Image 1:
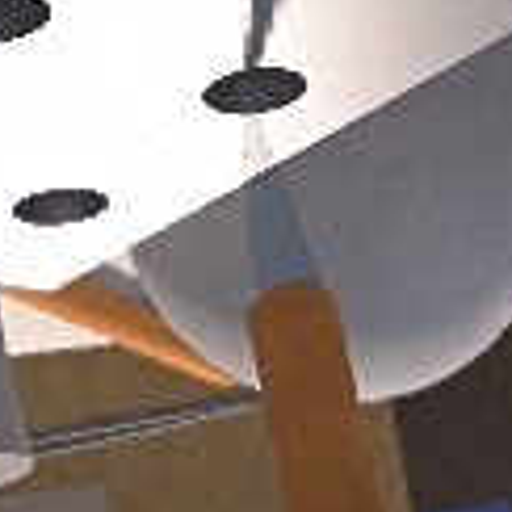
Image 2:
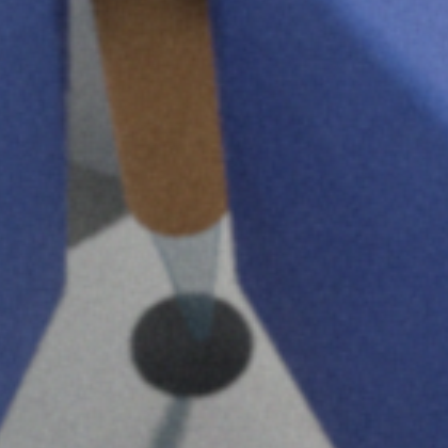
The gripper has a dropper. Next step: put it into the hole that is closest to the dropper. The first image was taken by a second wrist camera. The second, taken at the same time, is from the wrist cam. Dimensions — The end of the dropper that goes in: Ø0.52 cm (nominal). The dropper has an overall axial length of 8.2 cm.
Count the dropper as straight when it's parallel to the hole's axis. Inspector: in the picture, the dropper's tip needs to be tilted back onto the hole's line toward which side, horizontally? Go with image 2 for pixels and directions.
Left
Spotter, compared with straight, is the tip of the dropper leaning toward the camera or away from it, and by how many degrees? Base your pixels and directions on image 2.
Away from the camera, 3°
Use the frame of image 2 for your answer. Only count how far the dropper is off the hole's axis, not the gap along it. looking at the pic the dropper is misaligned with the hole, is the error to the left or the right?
to the right
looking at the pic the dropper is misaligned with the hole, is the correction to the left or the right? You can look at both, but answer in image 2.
to the left
